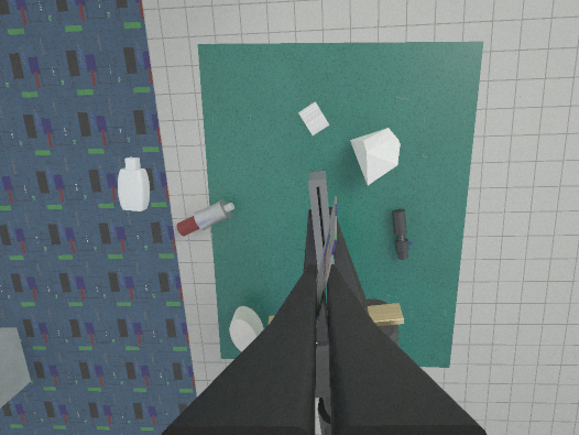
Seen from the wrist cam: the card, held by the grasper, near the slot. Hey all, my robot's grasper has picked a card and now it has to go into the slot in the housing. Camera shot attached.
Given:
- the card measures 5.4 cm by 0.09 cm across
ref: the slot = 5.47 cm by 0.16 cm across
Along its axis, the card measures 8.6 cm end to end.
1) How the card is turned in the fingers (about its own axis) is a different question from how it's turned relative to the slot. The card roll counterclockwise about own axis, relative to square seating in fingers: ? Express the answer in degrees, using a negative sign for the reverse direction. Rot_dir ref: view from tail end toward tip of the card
-13
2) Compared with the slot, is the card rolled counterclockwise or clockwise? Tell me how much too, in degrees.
18° clockwise
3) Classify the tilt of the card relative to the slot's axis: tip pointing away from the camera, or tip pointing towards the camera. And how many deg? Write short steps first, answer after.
If it were straight, the card would be seen about 19° from end-on
It's seen about 17° from end-on
Its tail end leans 19 - 17 = 2° towards the camera, so its tip points away from the camera
Answer: 2° away
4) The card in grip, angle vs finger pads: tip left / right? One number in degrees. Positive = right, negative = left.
2
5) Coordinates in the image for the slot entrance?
[321, 227]
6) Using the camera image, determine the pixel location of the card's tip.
[326, 239]
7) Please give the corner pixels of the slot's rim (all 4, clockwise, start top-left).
[316, 188], [319, 188], [326, 264], [324, 264]
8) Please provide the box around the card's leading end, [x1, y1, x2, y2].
[317, 198, 336, 277]
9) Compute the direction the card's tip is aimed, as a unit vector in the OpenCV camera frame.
[0.05, -0.22, 0.98]
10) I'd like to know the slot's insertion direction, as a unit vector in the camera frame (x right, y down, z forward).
[0.00, -0.25, 0.97]
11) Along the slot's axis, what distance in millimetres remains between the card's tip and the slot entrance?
21.4 mm
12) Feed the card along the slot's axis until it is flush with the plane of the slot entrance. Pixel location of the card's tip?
[325, 228]
